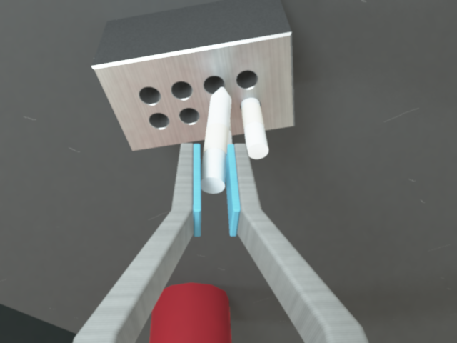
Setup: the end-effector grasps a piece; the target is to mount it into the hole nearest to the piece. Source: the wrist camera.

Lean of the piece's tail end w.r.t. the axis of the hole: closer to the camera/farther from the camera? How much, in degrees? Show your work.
If it were straight, the piece would be seen about 35° from end-on
It's seen about 36° from end-on
Its tail end leans 36 - 35 = 1° farther from the camera, so its leading end points closer to the camera
Answer: Farther, 1°

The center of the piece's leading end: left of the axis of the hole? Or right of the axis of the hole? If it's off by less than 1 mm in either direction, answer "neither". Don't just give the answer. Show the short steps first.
Leading end at [222, 89], hole at [214, 85]
Gap along the axis ≈ 2.3 mm
Pushed straight in, it lands at [221, 86]
Its miss has a component of 7.7 px right
Scale that way ≈ 2.39 px/mm
Offset = 7.7 / 2.39 = 3.2 mm
Answer: Right

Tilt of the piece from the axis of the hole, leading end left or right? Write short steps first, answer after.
Leading end at [222, 89]
50 mm back along its center line: [212, 181]
If it were straight, that would be at [229, 178]
The difference has a component of 17.3 px left
At about 3.07 px/mm, that's 17.3 / 3.07 = 5.6 mm
Its tail end leans asin(5.6 / 50) = 6° that way, so its leading end points right
Answer: Right

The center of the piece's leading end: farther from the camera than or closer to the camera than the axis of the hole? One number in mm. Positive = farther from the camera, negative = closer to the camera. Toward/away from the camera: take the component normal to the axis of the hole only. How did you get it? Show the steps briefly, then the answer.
Leading end at [222, 89], hole at [214, 85]
Gap along the axis ≈ 2.3 mm
Pushed straight in, it lands at [221, 86]
Its miss has a component of 1.0 px farther from the camera
Scale that way ≈ 2.03 px/mm
Offset = 1.0 / 2.03 = 0.5 mm
Answer: 0.5

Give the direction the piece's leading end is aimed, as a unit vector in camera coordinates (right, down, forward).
[0.05, -0.75, 0.66]
